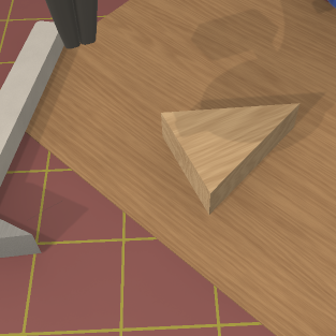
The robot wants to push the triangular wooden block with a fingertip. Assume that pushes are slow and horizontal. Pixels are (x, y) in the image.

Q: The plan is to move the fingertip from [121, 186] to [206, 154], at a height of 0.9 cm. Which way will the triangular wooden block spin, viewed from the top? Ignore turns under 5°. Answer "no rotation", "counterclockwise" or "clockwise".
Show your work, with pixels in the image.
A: In the image, it goes mostly right.
The center of mass is at [223, 146].
The push's line passes through the center of mass.
Pushing right, through the center of mass, slides it with almost no turn.
Answer: no rotation
